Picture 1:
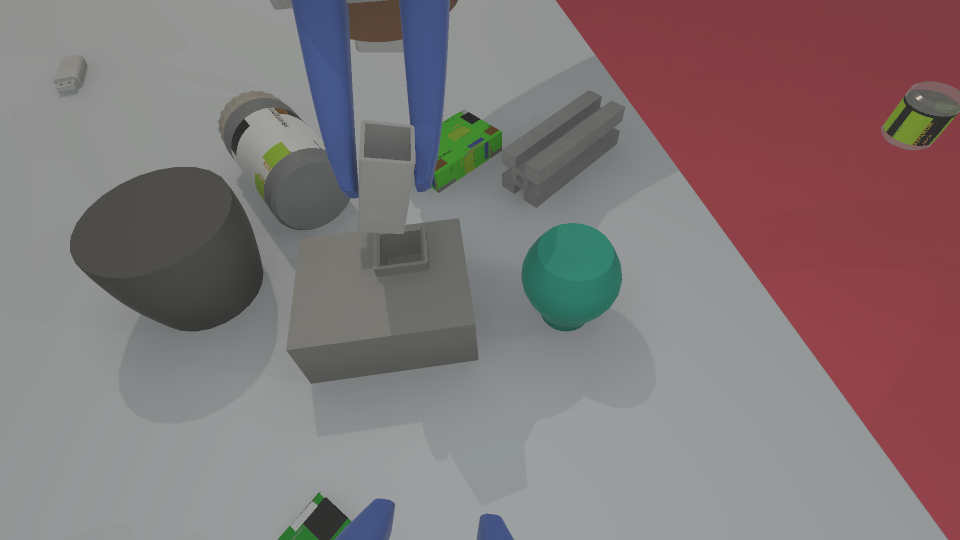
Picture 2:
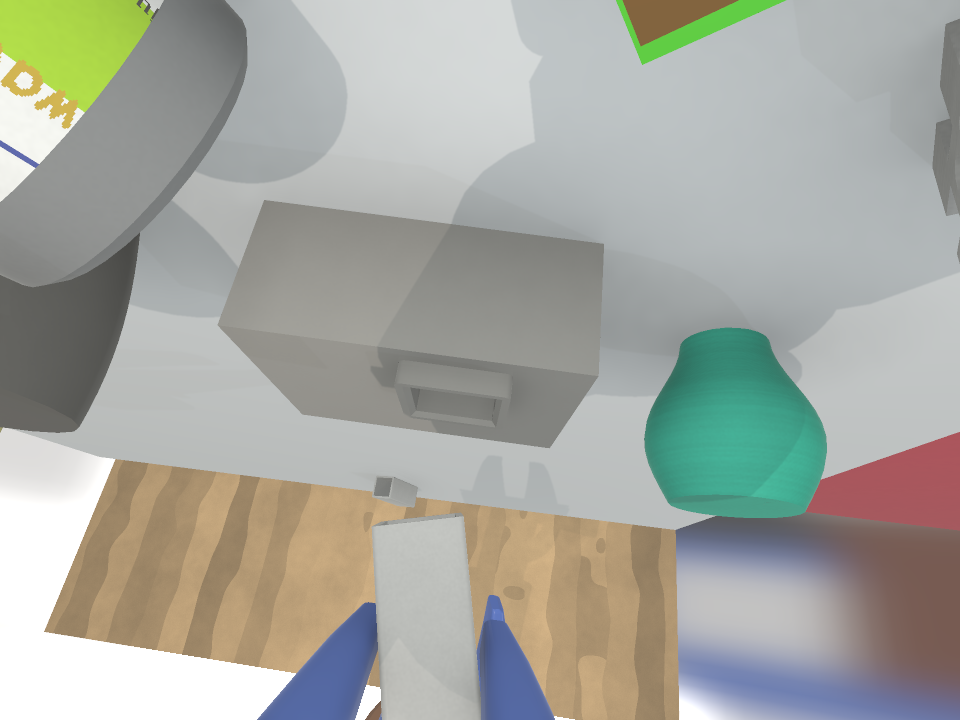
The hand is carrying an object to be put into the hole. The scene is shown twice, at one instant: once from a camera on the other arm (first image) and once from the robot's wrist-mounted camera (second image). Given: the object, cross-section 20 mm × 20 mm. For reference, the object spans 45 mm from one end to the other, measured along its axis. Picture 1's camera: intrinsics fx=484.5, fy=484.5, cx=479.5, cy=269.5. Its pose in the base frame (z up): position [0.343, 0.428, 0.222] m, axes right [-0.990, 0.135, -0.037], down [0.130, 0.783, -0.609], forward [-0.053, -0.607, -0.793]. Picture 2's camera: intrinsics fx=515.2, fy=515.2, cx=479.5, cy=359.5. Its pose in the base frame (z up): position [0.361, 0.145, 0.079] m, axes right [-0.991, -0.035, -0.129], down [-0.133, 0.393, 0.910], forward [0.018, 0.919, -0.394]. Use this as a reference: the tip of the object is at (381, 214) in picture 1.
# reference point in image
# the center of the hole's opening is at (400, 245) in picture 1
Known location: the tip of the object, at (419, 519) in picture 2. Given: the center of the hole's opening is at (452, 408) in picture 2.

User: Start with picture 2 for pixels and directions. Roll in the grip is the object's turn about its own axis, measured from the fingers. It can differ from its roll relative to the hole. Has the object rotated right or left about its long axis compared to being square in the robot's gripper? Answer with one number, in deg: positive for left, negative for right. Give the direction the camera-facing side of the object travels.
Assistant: -1

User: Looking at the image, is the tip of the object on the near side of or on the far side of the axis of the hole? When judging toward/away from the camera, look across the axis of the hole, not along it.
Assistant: far side

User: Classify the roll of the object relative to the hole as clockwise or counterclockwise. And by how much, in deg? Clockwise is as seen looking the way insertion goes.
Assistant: 2 degrees clockwise

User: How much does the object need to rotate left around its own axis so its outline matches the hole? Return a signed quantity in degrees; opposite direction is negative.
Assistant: 2

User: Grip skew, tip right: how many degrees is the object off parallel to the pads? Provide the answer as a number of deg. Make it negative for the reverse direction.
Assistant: -14

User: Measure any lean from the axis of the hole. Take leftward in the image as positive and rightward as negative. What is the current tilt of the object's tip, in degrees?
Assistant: 14°

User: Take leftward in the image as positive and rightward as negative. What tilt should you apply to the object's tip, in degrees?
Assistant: -14°

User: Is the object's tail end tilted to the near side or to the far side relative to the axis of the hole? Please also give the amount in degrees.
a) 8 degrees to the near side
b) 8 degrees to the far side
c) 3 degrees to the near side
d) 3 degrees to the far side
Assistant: b

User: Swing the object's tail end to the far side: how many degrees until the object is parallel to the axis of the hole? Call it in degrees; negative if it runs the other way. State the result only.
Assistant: -8
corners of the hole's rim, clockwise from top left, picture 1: (379, 233), (419, 228), (421, 258), (379, 264)
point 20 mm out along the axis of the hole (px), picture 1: (392, 217)
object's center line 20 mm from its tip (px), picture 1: (384, 186)
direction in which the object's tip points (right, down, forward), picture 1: [-0.22, 0.49, 0.84]
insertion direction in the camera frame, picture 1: [0.04, 0.61, 0.79]
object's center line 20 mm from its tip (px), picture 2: (426, 611)
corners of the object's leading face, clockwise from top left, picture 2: (370, 526), (381, 521), (460, 512), (463, 516)
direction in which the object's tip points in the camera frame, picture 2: [-0.11, -0.97, 0.24]
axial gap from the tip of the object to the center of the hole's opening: 27 mm
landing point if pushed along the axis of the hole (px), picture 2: (438, 411)
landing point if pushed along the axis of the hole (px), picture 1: (392, 252)

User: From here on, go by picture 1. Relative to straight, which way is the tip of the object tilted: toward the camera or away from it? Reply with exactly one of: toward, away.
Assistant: away

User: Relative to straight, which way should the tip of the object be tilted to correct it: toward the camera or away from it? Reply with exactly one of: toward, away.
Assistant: toward
